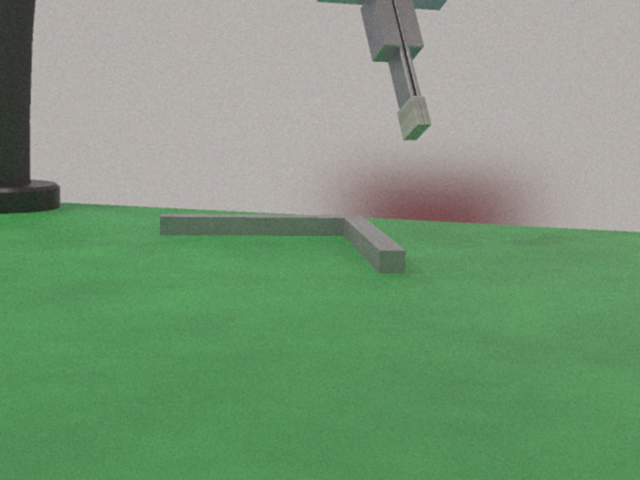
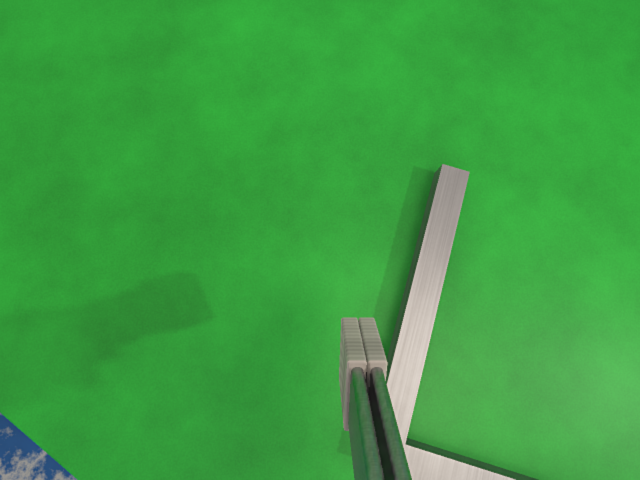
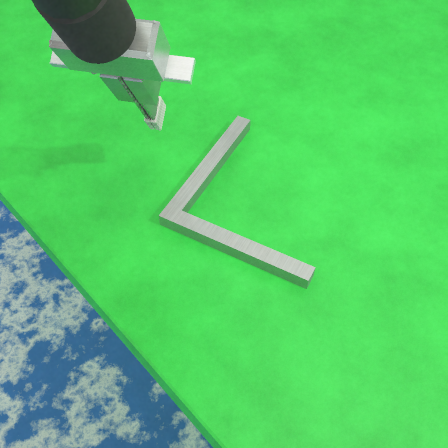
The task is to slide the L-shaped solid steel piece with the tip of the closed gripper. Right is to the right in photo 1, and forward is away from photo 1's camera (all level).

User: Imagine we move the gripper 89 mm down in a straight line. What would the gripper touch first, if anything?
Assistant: The table
